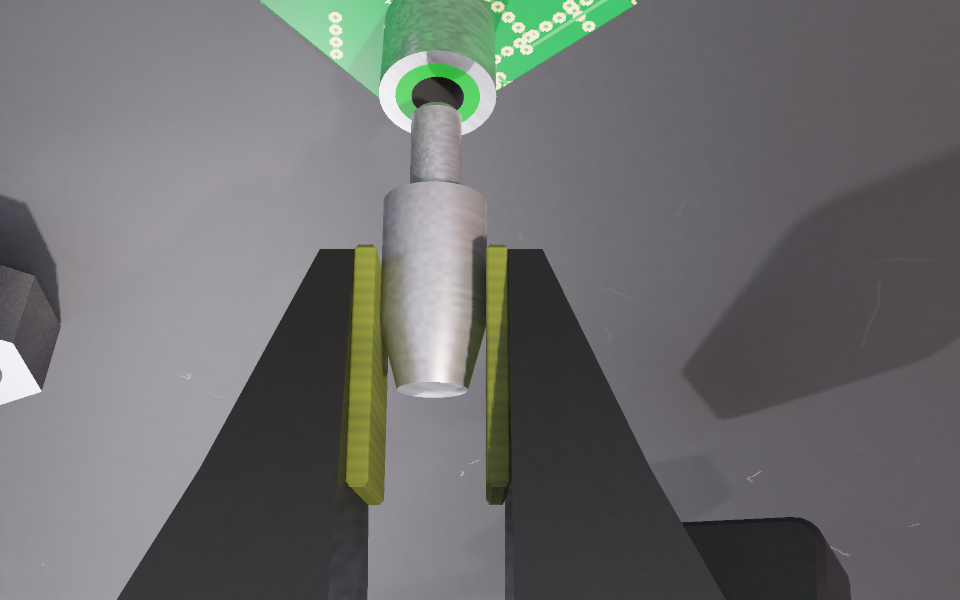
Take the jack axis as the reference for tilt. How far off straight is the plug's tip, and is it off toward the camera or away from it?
18°, toward the camera

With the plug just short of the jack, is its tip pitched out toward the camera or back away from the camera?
Out toward the camera

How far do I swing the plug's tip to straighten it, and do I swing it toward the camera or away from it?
18°, away from the camera

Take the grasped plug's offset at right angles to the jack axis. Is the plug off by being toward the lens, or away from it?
Toward the lens, 1 mm.

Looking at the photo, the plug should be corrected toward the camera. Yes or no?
No
